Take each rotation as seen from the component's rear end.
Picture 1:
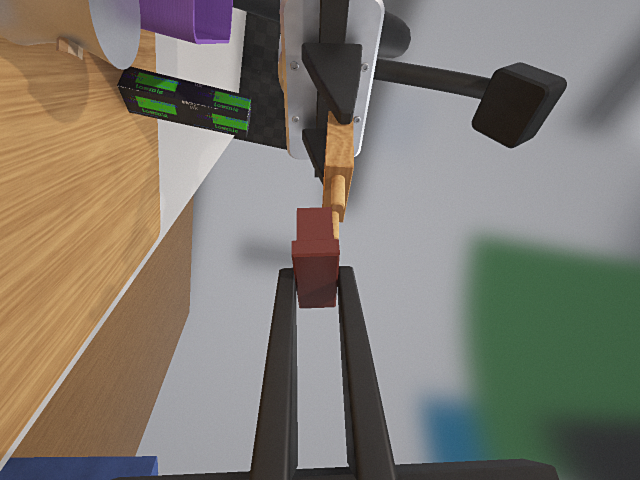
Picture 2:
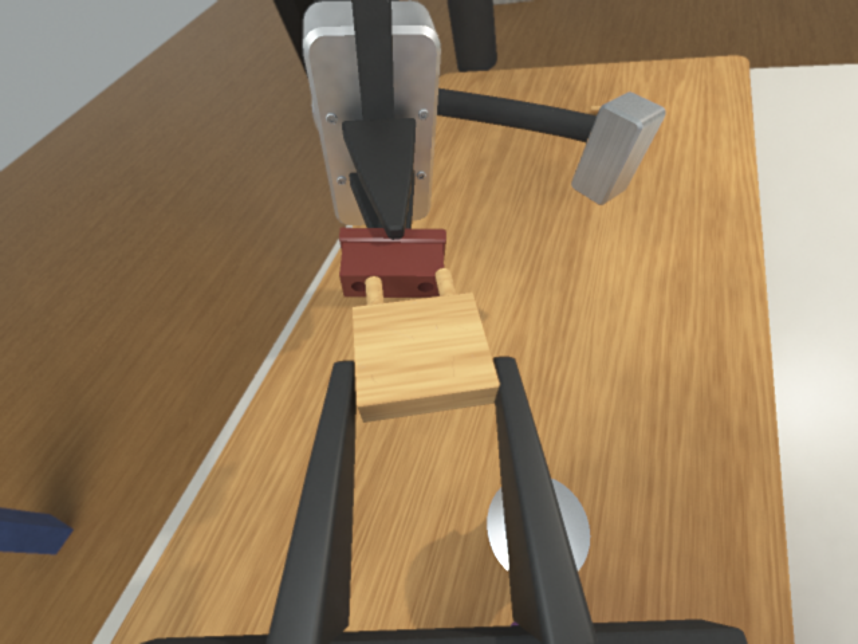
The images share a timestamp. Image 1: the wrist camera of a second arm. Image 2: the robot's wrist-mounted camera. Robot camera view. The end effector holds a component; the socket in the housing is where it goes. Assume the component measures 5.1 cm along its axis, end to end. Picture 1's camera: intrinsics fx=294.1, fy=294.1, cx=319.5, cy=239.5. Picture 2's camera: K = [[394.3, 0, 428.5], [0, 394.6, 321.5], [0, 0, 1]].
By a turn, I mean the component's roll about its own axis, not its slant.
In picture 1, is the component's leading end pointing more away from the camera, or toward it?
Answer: Toward
